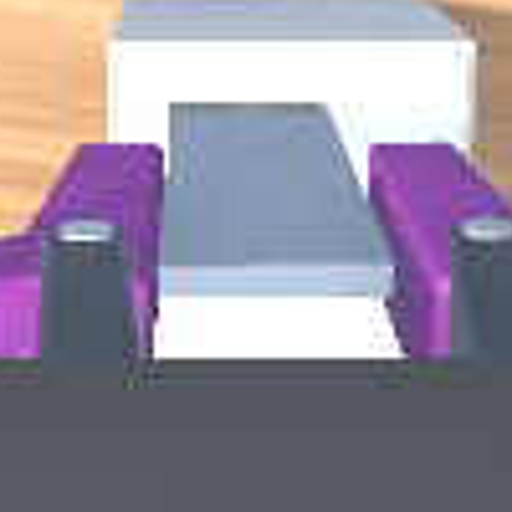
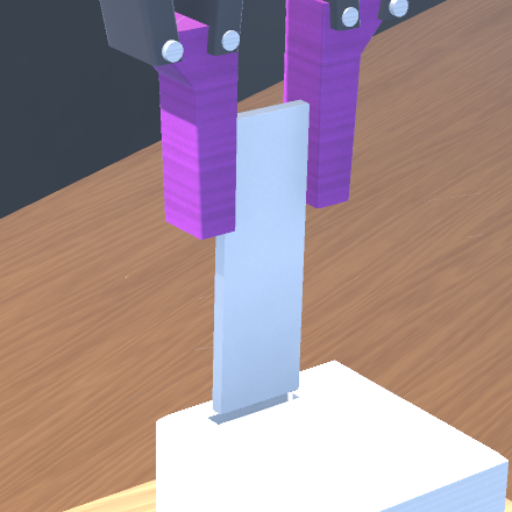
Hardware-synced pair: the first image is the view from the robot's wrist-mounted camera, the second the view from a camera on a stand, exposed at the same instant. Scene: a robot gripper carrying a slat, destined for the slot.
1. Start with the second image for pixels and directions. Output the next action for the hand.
It's lined up and straight, so guide it straight in.
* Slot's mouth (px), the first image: [248, 116]
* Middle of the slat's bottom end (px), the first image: [250, 122]
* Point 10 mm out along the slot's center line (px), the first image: [250, 130]
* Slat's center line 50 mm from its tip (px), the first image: [265, 215]
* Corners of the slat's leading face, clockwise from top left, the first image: [170, 111], [329, 111], [329, 133], [170, 134]
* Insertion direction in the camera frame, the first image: [0.00, -0.13, 0.99]
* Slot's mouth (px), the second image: [253, 407]
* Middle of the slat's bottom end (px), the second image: [255, 400]
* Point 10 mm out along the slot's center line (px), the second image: [254, 370]
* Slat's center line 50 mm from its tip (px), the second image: [261, 208]
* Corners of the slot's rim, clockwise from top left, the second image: [206, 417], [288, 390], [299, 397], [218, 424]
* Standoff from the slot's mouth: 2 mm
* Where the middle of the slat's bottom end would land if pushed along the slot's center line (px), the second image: [255, 407]
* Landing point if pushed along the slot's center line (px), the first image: [249, 119]
